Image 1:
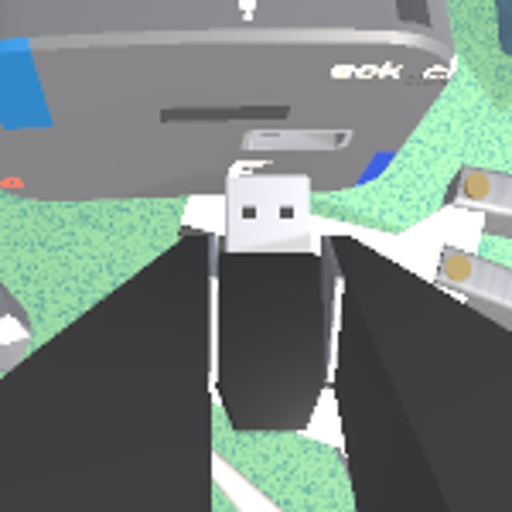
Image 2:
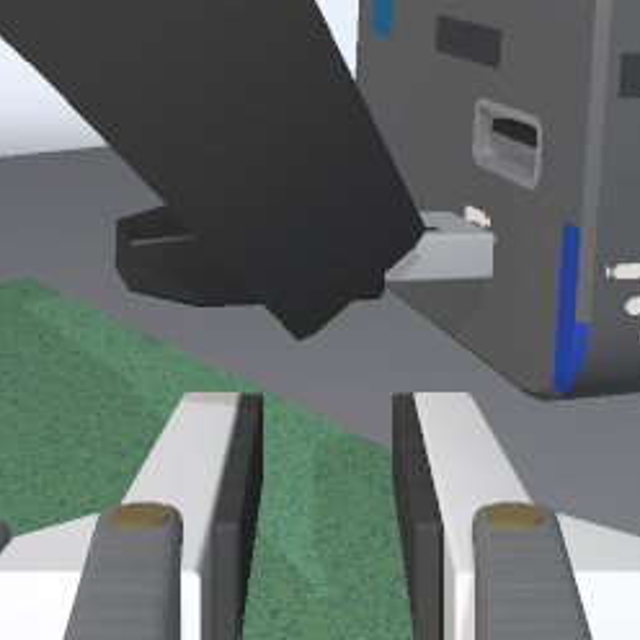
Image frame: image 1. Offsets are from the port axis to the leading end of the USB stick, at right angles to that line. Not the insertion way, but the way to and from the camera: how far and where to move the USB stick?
10.7 mm closer to the camera

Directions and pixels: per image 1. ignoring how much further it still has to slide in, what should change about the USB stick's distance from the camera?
make it closer

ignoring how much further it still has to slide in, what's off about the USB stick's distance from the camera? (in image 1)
it's too far

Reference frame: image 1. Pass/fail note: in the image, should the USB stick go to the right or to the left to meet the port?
To the right

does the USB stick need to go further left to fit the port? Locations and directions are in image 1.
no

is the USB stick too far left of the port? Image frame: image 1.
yes

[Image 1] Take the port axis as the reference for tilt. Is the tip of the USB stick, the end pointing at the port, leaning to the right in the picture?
Yes

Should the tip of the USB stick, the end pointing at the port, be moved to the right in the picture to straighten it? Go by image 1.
No

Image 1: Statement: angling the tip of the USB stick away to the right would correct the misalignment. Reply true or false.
false
